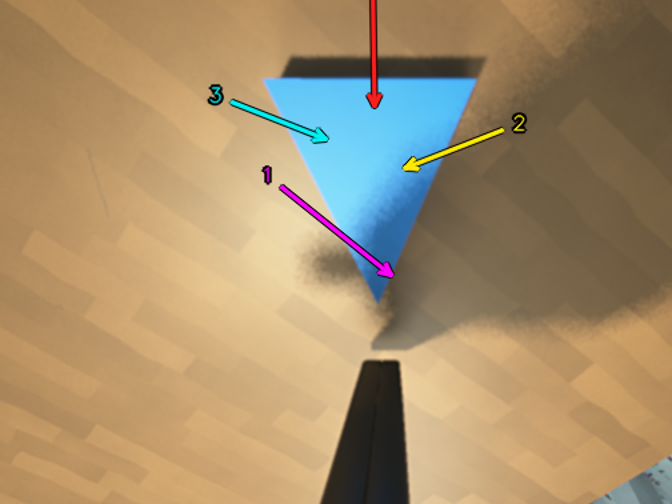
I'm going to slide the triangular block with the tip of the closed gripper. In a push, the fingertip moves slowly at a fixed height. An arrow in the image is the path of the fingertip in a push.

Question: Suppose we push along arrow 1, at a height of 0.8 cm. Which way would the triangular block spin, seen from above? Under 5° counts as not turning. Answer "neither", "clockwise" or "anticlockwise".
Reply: anticlockwise

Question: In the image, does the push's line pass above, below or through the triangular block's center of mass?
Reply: Below it

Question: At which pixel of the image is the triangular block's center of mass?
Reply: (374, 161)
